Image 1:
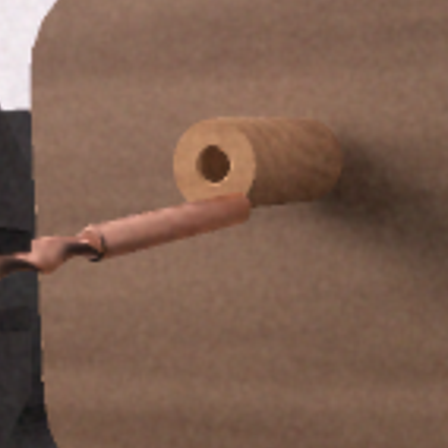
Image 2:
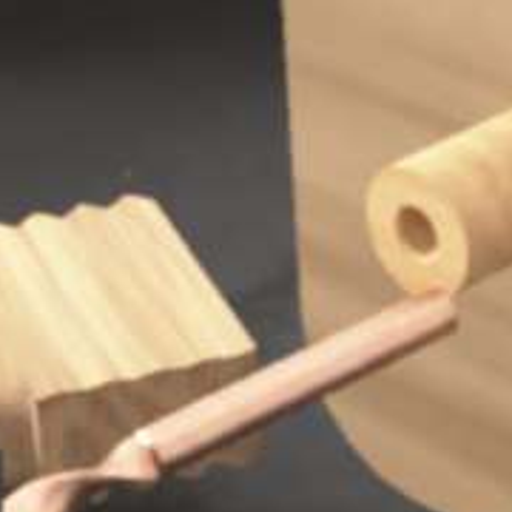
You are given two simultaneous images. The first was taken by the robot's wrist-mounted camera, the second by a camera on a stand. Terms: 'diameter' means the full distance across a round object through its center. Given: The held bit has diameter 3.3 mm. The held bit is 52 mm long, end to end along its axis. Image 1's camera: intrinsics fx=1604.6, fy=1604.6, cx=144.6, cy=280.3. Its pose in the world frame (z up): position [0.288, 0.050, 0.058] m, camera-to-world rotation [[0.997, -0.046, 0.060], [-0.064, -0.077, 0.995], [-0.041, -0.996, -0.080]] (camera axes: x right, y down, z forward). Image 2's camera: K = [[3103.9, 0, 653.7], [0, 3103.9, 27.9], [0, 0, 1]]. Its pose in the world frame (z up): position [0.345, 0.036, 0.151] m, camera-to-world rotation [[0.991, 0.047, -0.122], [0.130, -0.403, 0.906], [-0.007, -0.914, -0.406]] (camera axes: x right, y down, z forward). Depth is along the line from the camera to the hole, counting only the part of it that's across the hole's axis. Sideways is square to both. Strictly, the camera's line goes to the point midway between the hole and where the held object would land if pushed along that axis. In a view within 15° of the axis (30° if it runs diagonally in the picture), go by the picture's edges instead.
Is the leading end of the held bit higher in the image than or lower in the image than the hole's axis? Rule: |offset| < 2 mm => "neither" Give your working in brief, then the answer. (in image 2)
Leading end at x=446, y=307, hole at x=415, y=233
Gap along the axis ≈ 0.3 mm
Pushed straight in, it lands at x=450, y=306
Its miss has a component of 80.1 px down in the image
Scale that way ≈ 15.26 px/mm
Offset = 80.1 / 15.26 = 5.2 mm
Final answer: Lower
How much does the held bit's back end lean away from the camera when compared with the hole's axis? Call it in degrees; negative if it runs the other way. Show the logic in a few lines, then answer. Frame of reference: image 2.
If it were straight, the held bit would be seen about 53° from end-on
It's seen about 63° from end-on
Its back end leans 63 - 53 = 10° away from the camera, so its leading end points toward the camera
Final answer: 10
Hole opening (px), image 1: x=213, y=165
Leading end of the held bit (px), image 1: x=239, y=207
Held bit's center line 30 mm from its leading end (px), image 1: x=39, y=257
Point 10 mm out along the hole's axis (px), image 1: x=163, y=168
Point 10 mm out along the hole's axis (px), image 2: x=301, y=288
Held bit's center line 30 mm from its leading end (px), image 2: x=48, y=505
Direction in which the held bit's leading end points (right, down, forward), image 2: [0.76, -0.35, 0.54]
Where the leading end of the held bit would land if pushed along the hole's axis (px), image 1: x=241, y=207
